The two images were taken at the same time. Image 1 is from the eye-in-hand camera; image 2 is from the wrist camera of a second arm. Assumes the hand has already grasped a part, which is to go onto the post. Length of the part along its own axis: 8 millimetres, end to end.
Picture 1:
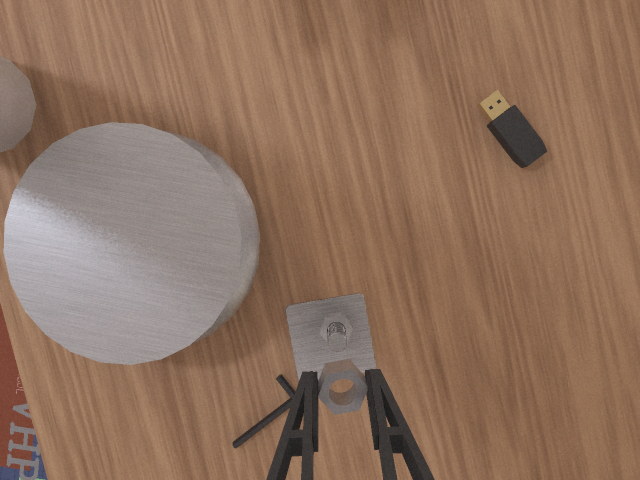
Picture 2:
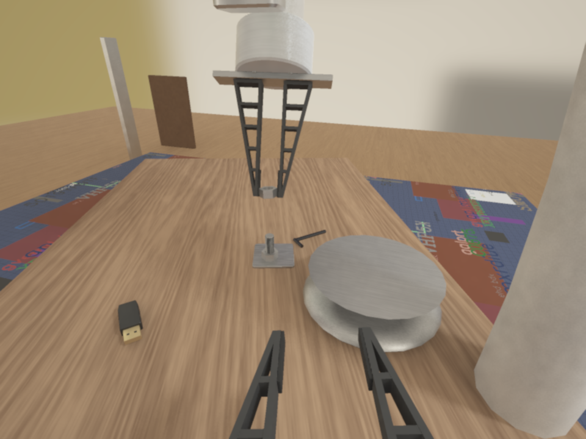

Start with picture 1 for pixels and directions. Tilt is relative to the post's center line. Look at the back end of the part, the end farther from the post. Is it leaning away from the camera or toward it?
Away
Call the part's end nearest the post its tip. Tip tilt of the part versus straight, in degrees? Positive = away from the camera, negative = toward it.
-7°
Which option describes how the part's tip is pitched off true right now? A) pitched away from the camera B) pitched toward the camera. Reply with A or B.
B
